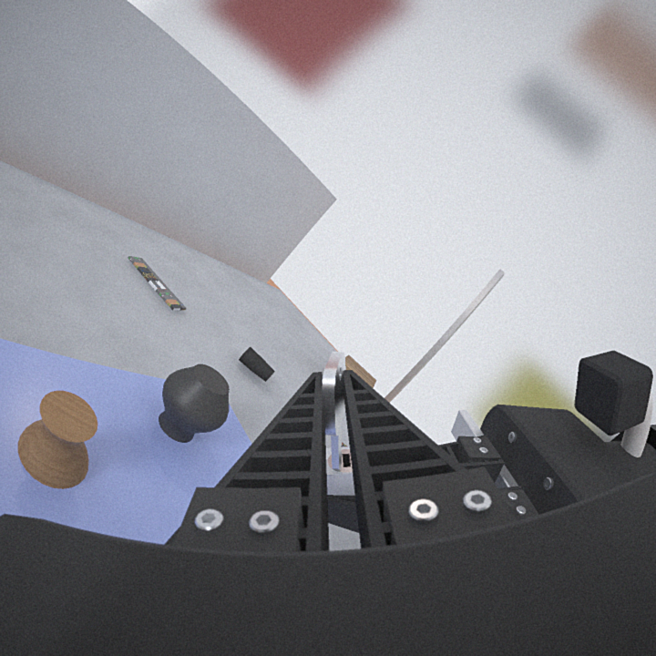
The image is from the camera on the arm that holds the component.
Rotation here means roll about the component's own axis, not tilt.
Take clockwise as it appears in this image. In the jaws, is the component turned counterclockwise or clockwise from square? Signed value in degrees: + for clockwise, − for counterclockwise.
11
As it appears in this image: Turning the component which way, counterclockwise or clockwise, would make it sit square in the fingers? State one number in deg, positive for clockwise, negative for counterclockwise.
-11
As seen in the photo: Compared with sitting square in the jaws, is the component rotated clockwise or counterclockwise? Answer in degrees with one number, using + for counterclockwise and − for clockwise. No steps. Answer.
-11
